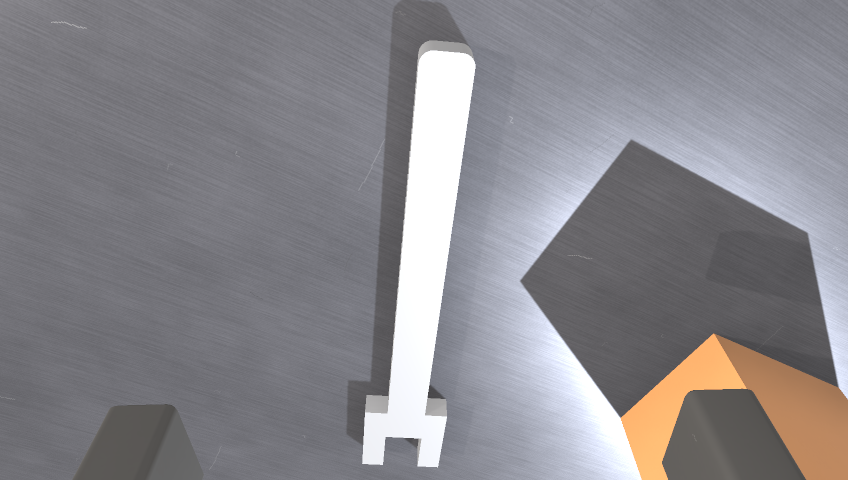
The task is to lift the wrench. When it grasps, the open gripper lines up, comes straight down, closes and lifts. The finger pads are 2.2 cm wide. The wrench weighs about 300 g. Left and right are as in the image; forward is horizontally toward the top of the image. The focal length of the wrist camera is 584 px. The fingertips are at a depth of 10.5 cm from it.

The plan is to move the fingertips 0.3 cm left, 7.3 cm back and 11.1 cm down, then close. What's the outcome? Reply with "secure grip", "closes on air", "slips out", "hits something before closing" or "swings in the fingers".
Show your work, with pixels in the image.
Open fingertips: [311, 318] and [522, 312]
Their height above the table: 0.3 cm
Way in: clear.
The fingers overlap it by 0.7 cm from their tips.
Width at the pads: 1.8 cm
Once gripped, the pads press on it head-on.
Weight: about 300 g
Center of mass: [416, 320], 0.1 cm horizontally from the middle of where it's gripped
The pads can hold that.
Answer: secure grip

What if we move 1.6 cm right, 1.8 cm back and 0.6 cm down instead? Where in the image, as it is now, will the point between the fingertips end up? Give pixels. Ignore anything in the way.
[508, 463]

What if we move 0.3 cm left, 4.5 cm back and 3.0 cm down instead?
[415, 446]
